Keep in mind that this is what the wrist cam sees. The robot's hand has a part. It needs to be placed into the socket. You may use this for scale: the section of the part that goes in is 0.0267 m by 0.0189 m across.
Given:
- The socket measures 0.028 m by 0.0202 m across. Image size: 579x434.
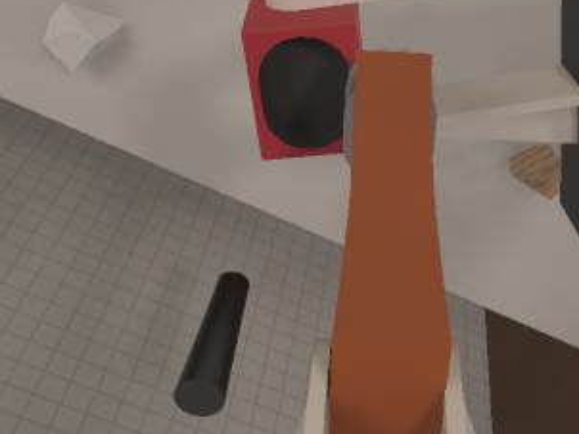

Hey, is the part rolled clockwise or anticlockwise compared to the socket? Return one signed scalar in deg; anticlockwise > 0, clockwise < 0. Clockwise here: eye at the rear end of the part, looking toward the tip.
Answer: -7
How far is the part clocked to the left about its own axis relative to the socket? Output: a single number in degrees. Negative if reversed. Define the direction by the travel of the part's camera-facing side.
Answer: -7
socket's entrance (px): x=307, y=94
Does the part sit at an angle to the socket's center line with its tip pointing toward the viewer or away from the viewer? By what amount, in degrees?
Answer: 4 degrees toward
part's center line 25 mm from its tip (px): x=388, y=167
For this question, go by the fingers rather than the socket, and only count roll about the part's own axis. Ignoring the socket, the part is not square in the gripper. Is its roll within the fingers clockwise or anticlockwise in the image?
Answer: Clockwise
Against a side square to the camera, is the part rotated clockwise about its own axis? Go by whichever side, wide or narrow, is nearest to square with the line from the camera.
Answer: yes
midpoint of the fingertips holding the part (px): x=386, y=354
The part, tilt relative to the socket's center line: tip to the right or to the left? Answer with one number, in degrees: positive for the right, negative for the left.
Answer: 2
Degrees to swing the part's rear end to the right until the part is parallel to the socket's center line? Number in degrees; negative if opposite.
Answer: 2
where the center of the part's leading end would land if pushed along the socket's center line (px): x=389, y=94
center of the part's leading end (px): x=389, y=97
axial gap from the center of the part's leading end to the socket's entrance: 1.1 mm
